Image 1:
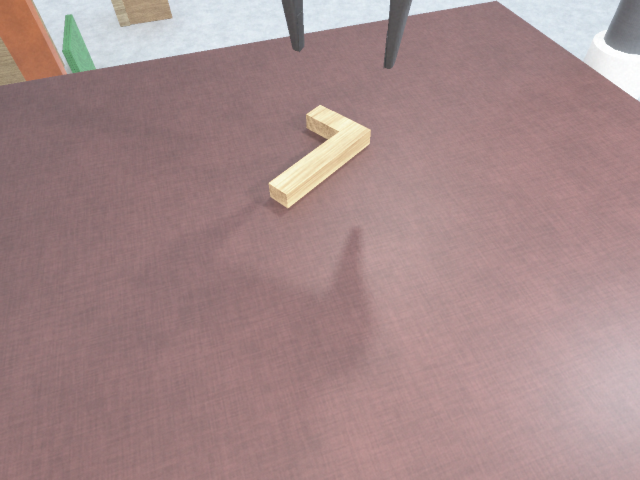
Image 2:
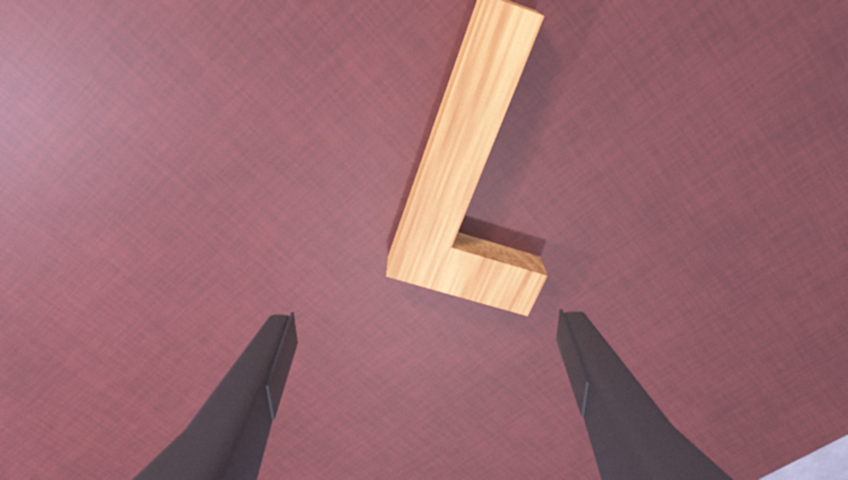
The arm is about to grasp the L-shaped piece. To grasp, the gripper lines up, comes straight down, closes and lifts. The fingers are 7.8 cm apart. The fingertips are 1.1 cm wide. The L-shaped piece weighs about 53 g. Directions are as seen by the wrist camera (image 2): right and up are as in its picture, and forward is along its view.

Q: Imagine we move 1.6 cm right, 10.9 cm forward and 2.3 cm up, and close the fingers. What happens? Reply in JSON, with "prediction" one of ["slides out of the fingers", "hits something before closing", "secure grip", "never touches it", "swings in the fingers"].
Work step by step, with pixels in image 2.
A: Open fingertips: [377, 245] and [538, 243]
Their height above the table: 1.4 cm
Way in: clear.
The fingers overlap it by 0.5 cm from their tips.
Width at the pads: 2.8 cm
Once gripped, the pads press on it about 15° from head-on.
Weight: about 53 g
Center of mass: [465, 188], 3.2 cm horizontally from the middle of where it's gripped
The pads can hold that.
Answer: {"prediction": "secure grip"}
